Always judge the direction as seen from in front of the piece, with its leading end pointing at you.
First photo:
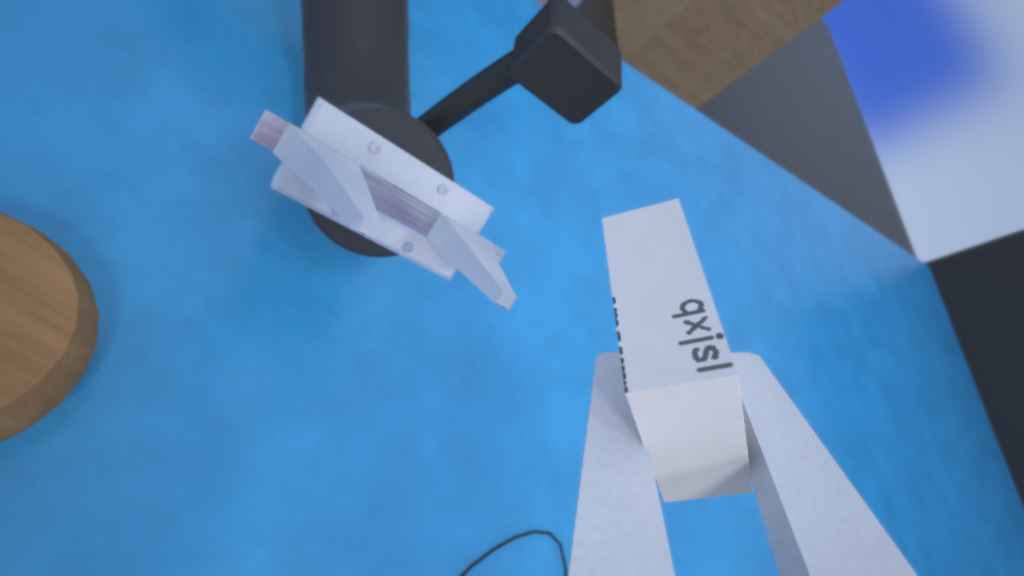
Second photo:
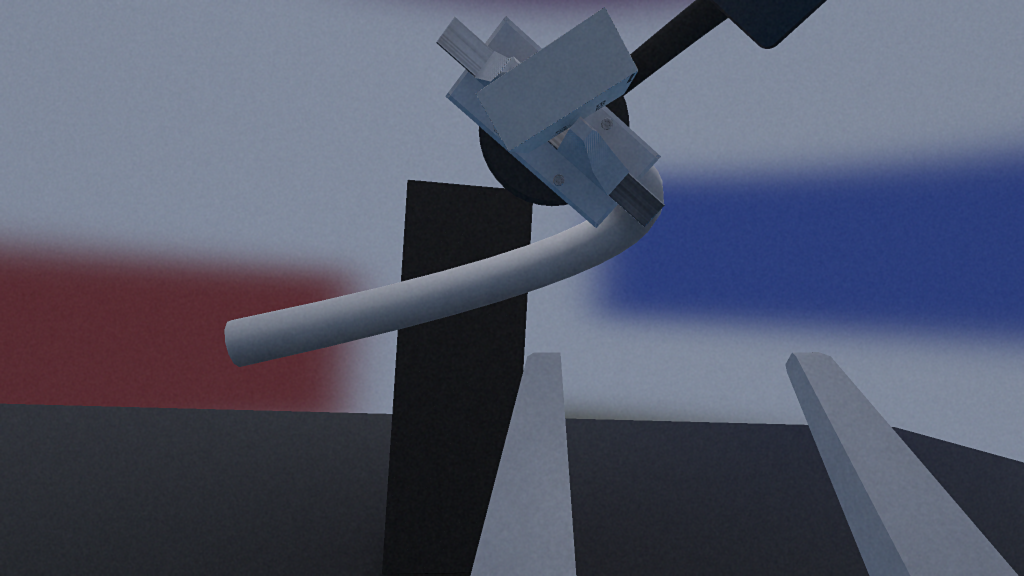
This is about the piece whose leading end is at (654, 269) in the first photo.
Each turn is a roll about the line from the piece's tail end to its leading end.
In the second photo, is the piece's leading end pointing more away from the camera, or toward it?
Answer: Toward

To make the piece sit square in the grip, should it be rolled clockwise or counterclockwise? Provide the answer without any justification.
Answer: Counterclockwise
